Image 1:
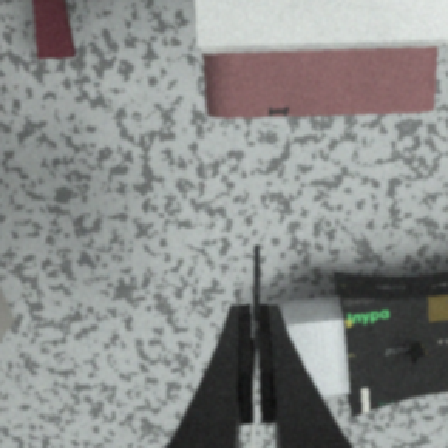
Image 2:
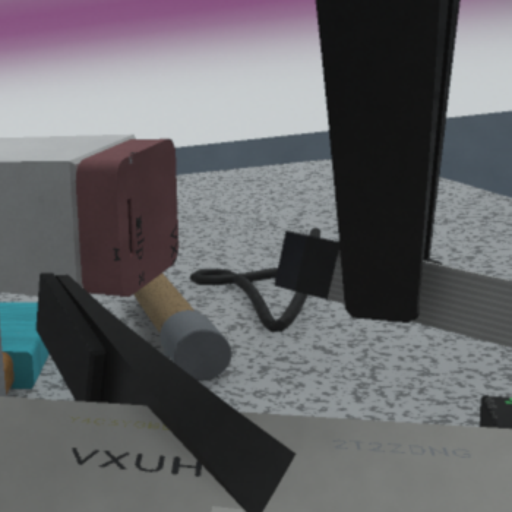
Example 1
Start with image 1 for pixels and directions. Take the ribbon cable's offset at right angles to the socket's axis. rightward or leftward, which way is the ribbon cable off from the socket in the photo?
rightward
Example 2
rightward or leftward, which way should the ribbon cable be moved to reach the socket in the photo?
leftward
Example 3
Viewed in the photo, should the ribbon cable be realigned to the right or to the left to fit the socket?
Left
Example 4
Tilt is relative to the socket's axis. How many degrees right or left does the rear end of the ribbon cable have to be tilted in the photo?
3° right.
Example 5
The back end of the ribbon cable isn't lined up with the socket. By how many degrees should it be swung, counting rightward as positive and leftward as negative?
+3°
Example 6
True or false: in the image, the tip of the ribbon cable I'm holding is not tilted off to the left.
True
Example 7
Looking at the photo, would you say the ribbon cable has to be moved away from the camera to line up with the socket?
No
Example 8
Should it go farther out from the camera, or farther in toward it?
Farther in toward the camera, 5.4 mm.
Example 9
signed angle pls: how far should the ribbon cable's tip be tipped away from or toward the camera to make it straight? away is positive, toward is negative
+11°
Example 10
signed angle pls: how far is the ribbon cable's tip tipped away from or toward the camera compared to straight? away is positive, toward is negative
-11°
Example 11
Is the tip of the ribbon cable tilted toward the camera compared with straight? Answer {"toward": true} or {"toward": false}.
{"toward": true}
